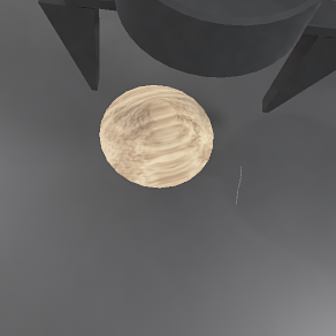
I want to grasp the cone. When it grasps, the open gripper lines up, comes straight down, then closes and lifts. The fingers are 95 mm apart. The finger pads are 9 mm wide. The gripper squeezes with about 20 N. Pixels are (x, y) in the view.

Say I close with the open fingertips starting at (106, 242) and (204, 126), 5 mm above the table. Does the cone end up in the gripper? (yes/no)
no
